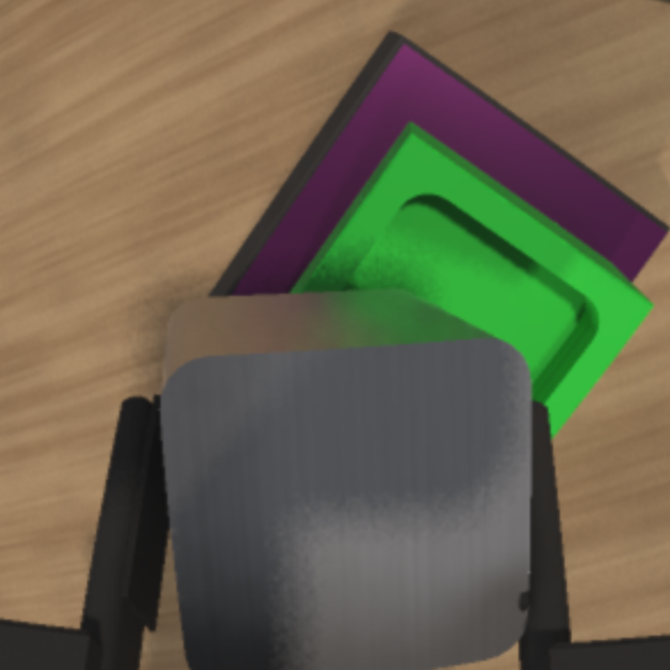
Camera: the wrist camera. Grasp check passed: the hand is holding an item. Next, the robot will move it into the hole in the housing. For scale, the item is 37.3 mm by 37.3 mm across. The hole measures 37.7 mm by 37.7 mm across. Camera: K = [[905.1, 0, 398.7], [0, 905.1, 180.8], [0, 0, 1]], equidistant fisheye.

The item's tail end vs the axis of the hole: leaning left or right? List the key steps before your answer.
Leading end at (303, 421)
30 mm back along its center line: (340, 493)
If it were straight, that would be at (275, 521)
The difference has a component of 62.2 px right
At about 8.97 px/mm, that's 62.2 / 8.97 = 6.9 mm
Its tail end leans asin(6.9 / 30) = 13° that way, so its leading end points left
=> right
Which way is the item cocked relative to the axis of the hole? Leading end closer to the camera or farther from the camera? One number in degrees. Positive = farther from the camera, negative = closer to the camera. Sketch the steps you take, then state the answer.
Leading end at (303, 421)
30 mm back along its center line: (340, 493)
If it were straight, that would be at (275, 521)
The difference has a component of 29.5 px closer to the camera
At about 7.76 px/mm, that's 29.5 / 7.76 = 3.8 mm
Its tail end leans asin(3.8 / 30) = 7° that way, so its leading end points farther from the camera
=> 7
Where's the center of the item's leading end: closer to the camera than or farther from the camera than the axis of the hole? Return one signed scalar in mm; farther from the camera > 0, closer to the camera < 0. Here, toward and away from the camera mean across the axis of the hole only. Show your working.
Leading end at (303, 421), hole at (448, 344)
Gap along the axis ≈ 17.1 mm
Pushed straight in, it lands at (315, 381)
Its miss has a component of 47.6 px farther from the camera
Scale that way ≈ 5.92 px/mm
Offset = 47.6 / 5.92 = 8.0 mm
=> 8.0
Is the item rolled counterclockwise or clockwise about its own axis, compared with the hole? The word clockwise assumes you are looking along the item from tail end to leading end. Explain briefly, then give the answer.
Across its leading end, its midline runs from (173, 429) to (430, 411)
Matched to the hole, that would run from (192, 353) to (408, 482)
So it's rolled about 36° counterclockwise
=> counterclockwise
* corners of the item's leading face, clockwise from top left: (164, 299), (427, 286), (432, 527), (183, 550)
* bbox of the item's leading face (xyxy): [164, 286, 432, 550]
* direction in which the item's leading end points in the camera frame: [-0.23, -0.01, 0.97]
